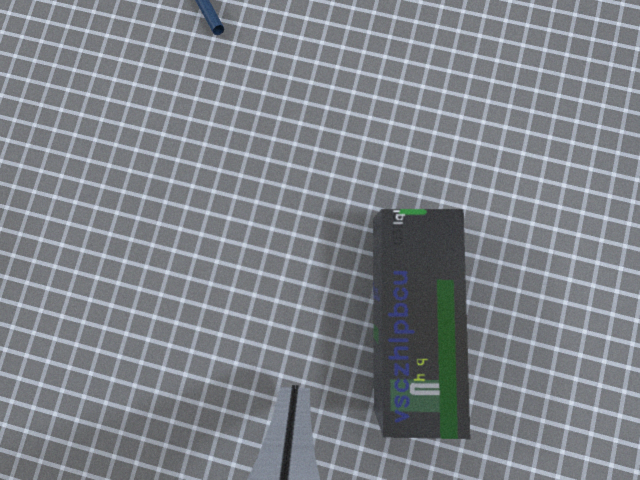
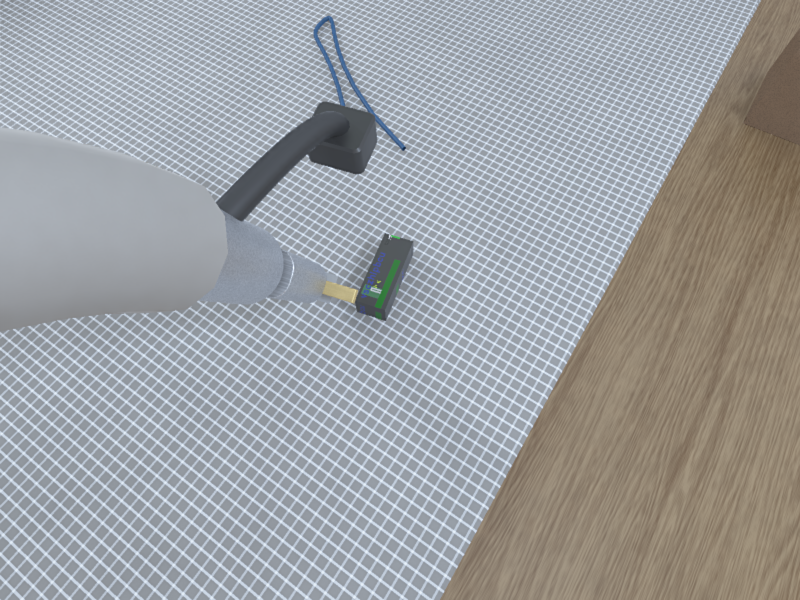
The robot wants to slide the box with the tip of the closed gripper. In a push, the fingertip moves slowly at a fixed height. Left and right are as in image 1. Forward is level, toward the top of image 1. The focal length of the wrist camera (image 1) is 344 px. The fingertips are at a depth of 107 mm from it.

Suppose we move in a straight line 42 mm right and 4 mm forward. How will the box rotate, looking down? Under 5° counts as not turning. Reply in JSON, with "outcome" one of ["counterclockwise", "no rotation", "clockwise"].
{"outcome": "counterclockwise"}

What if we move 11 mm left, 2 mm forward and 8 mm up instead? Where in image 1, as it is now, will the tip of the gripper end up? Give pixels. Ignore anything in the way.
[254, 402]
